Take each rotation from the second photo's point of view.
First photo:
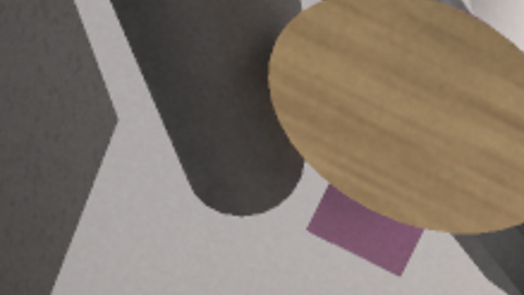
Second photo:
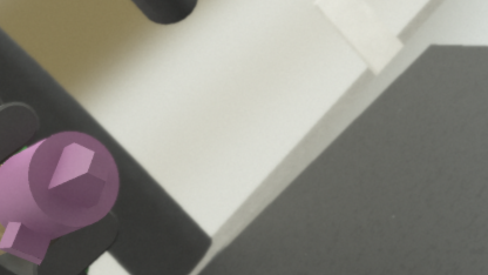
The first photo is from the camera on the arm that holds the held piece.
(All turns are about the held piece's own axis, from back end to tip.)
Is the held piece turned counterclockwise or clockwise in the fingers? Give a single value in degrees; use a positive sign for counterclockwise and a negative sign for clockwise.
26

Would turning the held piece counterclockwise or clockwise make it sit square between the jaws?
clockwise

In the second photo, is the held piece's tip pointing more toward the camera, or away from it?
toward
